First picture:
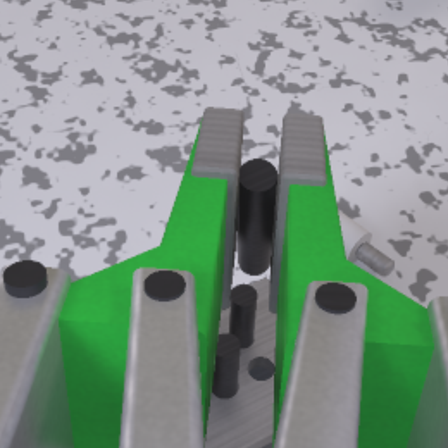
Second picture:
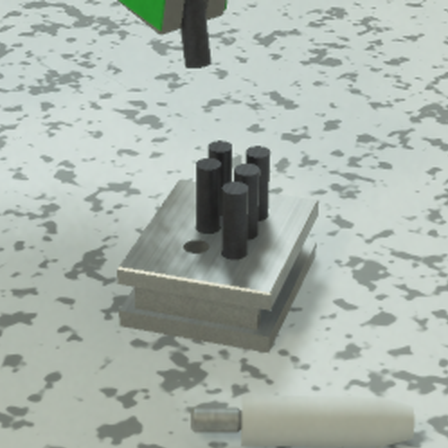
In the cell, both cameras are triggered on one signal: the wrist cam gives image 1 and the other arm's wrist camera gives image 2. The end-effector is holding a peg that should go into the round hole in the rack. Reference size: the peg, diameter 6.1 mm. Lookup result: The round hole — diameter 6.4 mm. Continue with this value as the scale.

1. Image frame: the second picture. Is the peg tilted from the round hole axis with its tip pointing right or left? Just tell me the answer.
right
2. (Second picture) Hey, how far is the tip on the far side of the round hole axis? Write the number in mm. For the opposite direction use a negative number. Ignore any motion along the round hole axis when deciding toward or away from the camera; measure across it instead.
4.9
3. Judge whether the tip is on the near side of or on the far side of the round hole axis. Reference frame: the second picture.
far side
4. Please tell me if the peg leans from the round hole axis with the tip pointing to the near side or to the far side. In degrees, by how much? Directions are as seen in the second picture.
10° to the near side
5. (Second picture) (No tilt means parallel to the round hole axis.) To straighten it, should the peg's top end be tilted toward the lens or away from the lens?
Toward the lens, 10 degrees.
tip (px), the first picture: (254, 261)
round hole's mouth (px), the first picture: (261, 368)
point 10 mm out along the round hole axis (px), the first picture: (263, 345)
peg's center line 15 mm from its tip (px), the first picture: (256, 221)
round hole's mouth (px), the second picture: (196, 246)
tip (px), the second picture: (198, 65)
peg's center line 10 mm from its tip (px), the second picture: (193, 20)
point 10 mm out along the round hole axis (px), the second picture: (196, 210)
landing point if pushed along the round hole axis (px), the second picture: (198, 236)
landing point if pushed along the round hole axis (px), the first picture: (245, 380)
